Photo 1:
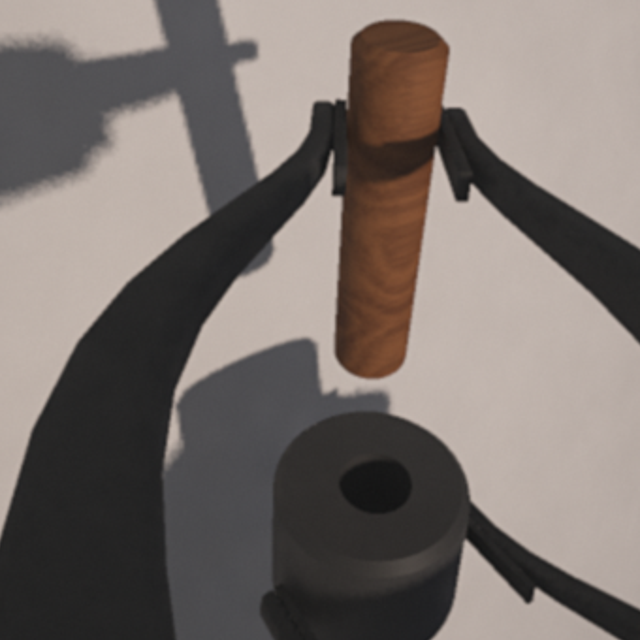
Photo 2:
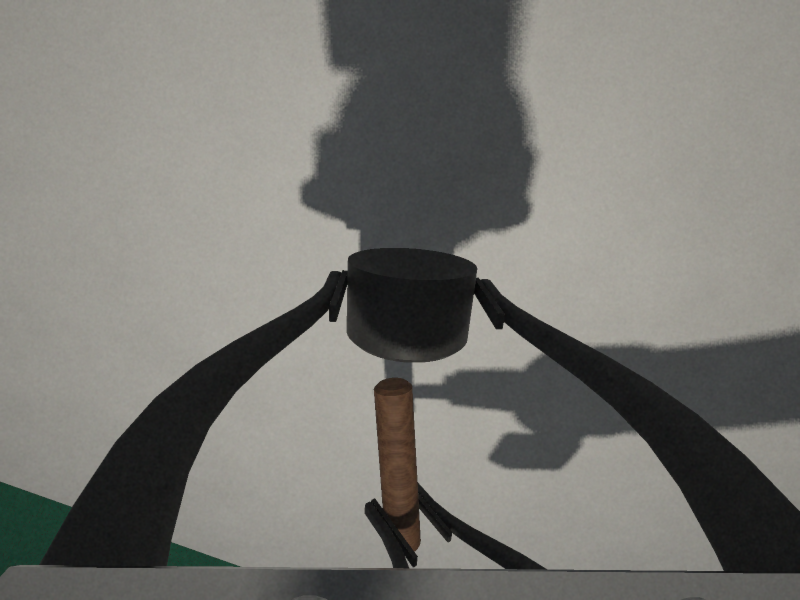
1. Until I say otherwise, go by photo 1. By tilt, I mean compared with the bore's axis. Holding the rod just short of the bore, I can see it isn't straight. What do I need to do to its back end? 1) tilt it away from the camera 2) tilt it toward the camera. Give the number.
1
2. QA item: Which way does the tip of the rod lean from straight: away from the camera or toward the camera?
The tip leans 11° away from the camera.
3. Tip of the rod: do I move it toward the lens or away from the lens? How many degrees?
Toward the lens, 11°
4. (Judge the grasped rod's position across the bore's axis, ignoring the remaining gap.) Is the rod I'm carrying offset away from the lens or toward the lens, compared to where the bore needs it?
It's offset away from the lens.
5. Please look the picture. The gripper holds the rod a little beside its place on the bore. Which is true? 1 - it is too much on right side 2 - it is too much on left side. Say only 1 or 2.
2
